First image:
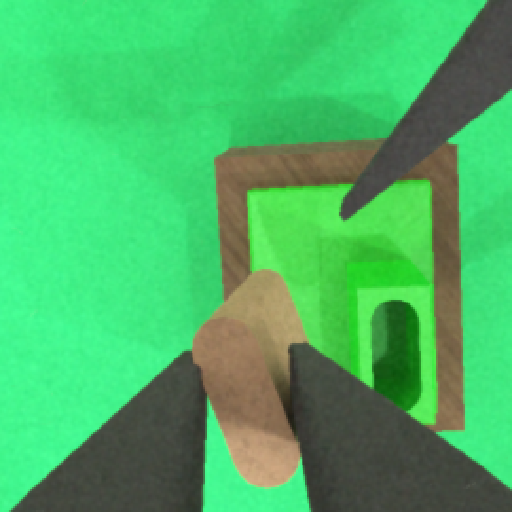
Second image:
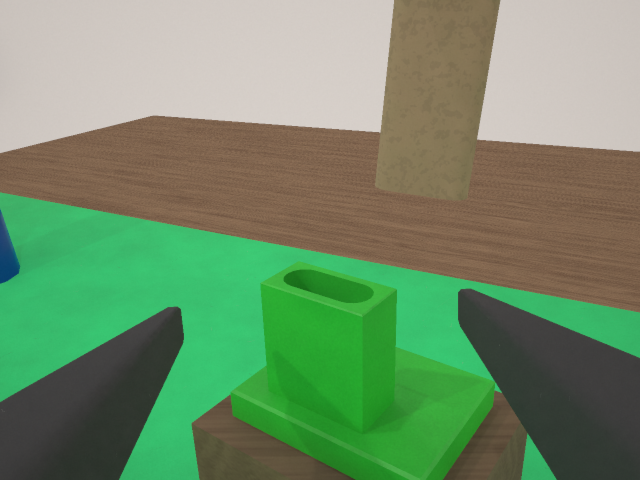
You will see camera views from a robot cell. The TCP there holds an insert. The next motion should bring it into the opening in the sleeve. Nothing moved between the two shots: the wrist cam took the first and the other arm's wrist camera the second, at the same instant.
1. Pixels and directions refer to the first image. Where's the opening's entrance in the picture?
x=396, y=356
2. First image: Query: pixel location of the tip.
x=279, y=327
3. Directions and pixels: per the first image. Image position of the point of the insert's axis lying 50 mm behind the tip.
x=259, y=371
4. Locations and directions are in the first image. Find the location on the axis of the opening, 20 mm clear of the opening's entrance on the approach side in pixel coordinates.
x=405, y=378
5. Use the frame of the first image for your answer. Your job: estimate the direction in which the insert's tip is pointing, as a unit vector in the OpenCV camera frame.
[0.12, -0.08, 0.99]
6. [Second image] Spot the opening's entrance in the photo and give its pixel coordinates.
x=327, y=285
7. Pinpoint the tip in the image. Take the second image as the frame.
x=420, y=190
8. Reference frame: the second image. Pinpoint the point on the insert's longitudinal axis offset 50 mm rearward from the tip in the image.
x=443, y=19
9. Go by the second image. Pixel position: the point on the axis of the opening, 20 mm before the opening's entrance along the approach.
x=325, y=224
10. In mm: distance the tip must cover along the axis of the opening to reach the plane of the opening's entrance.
25 mm
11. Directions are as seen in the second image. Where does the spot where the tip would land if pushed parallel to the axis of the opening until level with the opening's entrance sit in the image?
x=417, y=262
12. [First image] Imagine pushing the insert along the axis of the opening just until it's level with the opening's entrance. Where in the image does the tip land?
x=279, y=305
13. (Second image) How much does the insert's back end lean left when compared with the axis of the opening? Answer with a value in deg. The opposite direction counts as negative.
-5.3
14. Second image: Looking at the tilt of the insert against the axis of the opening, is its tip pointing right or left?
left
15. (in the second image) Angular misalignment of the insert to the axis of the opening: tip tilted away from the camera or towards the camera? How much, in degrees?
towards, 0.9 degrees
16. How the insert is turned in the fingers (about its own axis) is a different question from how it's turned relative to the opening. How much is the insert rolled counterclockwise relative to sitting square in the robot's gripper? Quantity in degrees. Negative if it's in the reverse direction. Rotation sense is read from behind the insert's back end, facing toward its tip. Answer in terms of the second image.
17.9
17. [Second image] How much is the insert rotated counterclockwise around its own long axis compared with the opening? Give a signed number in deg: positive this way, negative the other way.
18.3
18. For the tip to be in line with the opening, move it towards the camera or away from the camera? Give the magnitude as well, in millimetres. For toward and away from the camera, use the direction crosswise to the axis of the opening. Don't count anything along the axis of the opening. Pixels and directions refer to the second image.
towards, 18 mm
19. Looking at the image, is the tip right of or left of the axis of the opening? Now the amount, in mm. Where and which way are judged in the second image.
right, 28 mm
